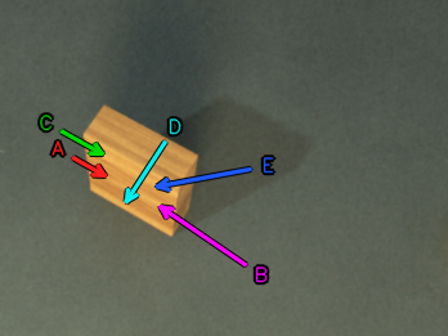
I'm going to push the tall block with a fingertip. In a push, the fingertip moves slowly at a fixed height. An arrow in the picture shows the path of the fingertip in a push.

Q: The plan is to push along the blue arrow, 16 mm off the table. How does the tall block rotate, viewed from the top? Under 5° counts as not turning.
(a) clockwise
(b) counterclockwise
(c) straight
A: a
